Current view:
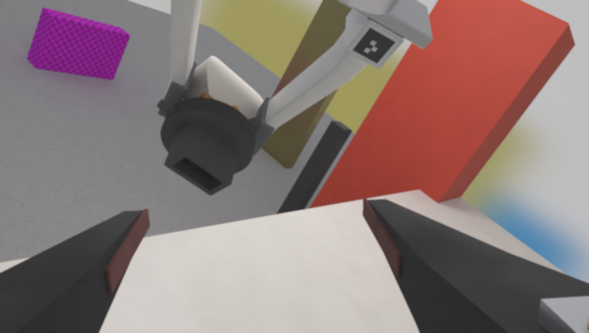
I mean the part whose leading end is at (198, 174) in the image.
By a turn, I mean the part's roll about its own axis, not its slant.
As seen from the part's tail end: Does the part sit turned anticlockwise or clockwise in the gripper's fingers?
Anticlockwise
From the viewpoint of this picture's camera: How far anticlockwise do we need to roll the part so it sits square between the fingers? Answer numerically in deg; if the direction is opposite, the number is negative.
19
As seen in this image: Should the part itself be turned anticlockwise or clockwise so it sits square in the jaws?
Anticlockwise
